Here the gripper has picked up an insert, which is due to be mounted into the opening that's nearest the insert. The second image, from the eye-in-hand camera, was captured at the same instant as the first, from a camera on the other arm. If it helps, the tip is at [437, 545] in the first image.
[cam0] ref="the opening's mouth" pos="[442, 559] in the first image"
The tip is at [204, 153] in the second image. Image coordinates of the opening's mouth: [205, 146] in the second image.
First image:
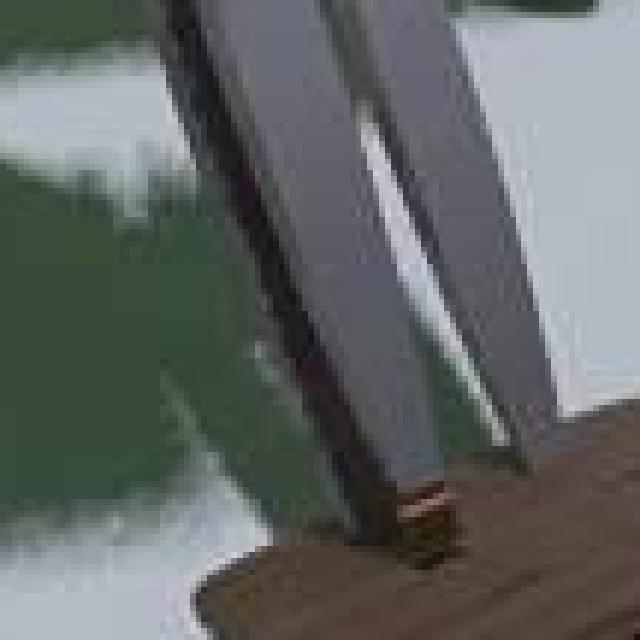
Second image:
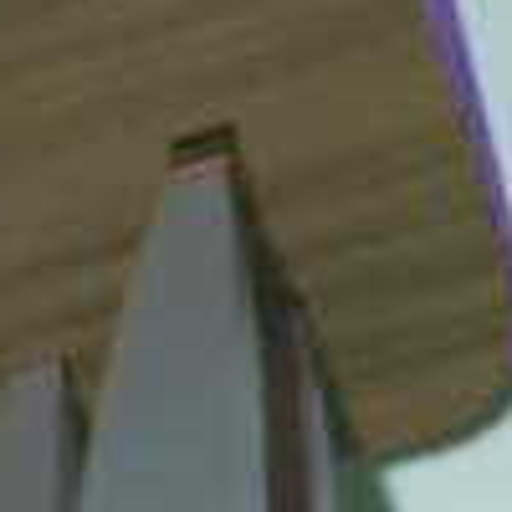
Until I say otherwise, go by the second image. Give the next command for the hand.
It's lined up and straight, so slide it straight in.
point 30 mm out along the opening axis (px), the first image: [317, 192]
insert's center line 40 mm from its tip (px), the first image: [273, 54]
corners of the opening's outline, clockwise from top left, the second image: [167, 142], [232, 122], [243, 150], [178, 169]
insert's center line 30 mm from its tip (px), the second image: [179, 425]
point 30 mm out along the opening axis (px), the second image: [184, 416]
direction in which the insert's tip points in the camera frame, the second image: [-0.02, -0.64, 0.77]
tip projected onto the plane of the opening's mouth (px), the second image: [204, 145]
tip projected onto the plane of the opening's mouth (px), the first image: [442, 559]
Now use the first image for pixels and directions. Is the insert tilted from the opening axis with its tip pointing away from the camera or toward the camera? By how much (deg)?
0°
